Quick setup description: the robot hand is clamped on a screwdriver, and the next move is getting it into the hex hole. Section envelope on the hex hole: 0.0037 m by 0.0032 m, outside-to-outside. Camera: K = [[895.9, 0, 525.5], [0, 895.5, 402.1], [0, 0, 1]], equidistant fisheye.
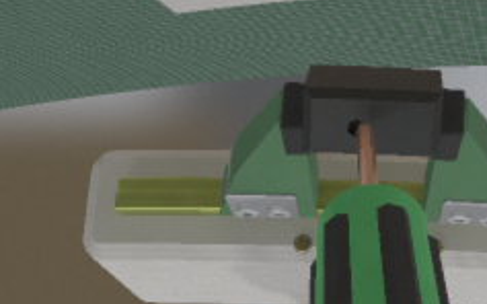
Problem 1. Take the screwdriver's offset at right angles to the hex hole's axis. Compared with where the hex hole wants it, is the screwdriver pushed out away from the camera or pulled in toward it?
Pulled in
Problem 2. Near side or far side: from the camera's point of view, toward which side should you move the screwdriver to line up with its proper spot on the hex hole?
Far side
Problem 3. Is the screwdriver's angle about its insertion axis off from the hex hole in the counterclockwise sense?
No.
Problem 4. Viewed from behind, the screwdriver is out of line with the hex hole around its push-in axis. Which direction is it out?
Clockwise
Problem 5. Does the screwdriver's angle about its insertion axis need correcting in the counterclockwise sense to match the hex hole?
Yes.
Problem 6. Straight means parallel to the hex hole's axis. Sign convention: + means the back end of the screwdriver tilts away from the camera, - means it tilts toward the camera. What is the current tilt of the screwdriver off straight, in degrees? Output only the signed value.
+3
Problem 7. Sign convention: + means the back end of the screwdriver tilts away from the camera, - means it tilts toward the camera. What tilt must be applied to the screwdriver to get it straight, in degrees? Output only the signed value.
-3
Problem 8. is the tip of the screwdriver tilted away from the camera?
no
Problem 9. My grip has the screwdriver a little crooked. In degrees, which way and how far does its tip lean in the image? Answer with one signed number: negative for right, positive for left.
4°
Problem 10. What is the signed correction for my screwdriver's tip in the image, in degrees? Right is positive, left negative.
4°
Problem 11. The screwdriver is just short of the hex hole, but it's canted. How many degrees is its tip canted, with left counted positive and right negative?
+4°
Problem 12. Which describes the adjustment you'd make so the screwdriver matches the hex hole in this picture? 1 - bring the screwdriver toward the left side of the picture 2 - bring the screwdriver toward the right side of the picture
1
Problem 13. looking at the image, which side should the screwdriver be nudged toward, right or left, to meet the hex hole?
left
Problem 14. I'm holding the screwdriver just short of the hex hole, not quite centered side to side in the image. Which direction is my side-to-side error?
Rightward.
